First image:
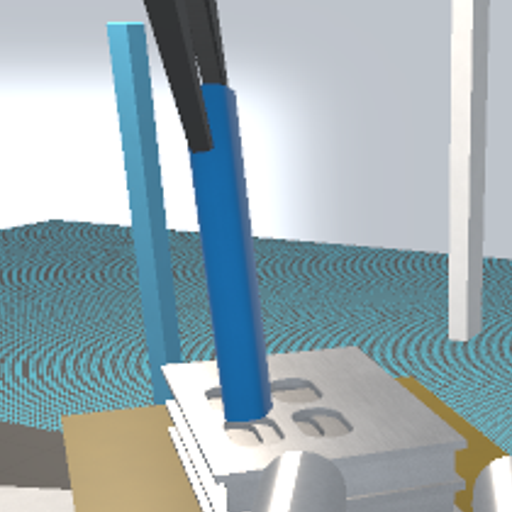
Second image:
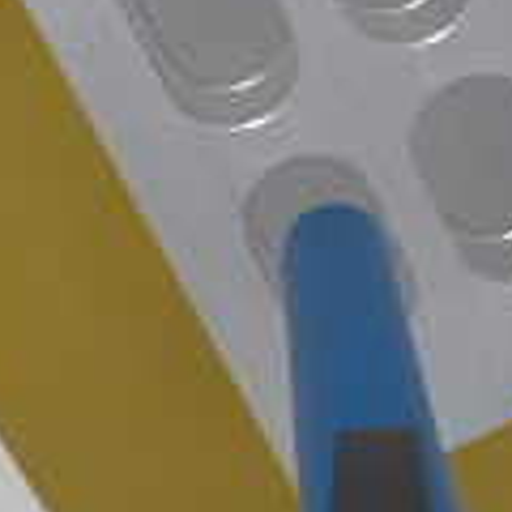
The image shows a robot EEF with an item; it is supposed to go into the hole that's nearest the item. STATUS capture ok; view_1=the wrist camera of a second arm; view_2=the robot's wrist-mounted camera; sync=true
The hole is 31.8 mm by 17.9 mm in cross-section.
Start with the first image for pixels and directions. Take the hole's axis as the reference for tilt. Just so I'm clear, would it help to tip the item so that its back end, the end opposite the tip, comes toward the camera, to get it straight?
Yes
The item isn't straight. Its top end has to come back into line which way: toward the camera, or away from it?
toward
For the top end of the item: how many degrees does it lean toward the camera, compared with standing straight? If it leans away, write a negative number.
-8°
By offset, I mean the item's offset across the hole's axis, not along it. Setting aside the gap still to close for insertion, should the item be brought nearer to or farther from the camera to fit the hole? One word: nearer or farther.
farther
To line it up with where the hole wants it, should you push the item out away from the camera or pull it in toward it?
Push out
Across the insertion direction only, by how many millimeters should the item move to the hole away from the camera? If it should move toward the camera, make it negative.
+2.7 mm
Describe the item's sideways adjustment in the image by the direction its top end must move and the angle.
Right, 2°
